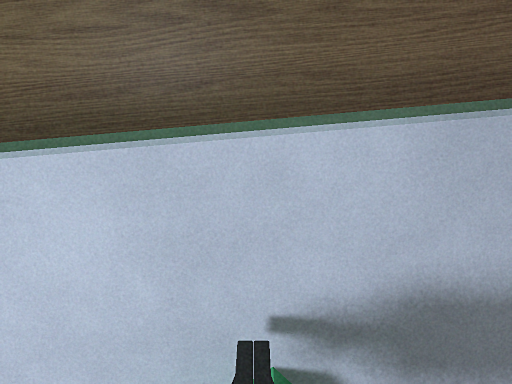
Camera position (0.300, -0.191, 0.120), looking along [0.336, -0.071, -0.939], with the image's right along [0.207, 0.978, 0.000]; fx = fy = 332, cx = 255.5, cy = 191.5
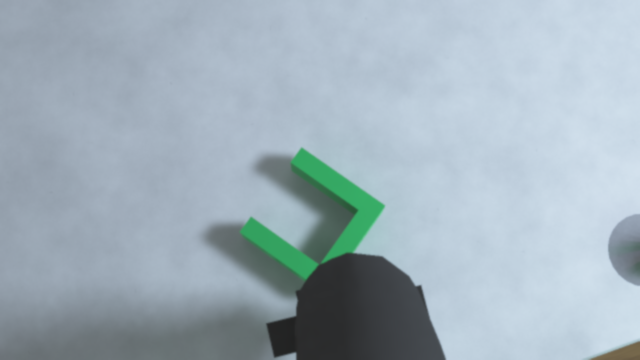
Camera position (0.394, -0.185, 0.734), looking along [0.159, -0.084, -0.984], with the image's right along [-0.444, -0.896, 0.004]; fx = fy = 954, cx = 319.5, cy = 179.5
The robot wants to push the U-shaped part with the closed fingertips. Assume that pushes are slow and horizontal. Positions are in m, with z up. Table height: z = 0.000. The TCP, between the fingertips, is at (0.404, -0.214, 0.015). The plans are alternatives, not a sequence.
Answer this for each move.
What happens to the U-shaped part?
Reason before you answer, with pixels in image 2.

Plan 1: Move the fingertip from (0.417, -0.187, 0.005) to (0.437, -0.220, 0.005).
Center of mass: (321, 227)
Path: (303, 325) to (330, 281)
Looking along the push, its line passes 0.027 m right of the center of mass.
Pushing on the right turns it counterclockwise.
Answer: It slides, and turns counterclockwise by about 10° (seen from above).

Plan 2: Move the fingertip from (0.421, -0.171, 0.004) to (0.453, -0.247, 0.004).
Center of mass: (321, 227)
Path: (283, 330) to (353, 248)
Looking along the push, its line passes 0.028 m right of the center of mass.
Pushing on the right turns it counterclockwise.
Answer: It slides, and turns counterclockwise by about 35° (seen from above).

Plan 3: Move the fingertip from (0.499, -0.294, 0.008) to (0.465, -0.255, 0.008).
Center of mass: (321, 227)
Path: (381, 167) to (355, 229)
Looking along the push, its line passes 0.025 m left of the center of mass.
Pushing on the left turns it clockwise.
Answer: It slides, and turns clockwise by about 15° (seen from above).
